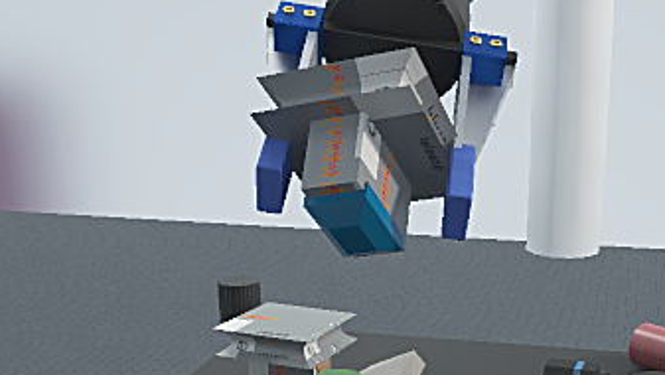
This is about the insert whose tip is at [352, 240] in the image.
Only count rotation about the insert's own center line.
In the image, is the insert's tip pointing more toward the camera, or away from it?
Toward

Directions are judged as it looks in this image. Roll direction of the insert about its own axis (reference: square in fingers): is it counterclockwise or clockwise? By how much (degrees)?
Counterclockwise, 25°

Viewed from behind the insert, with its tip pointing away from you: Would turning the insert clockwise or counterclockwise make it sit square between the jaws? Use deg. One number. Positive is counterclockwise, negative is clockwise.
25

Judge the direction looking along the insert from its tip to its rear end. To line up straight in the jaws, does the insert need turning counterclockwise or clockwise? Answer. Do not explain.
Clockwise

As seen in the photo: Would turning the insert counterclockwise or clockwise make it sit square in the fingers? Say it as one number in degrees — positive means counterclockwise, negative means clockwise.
-25
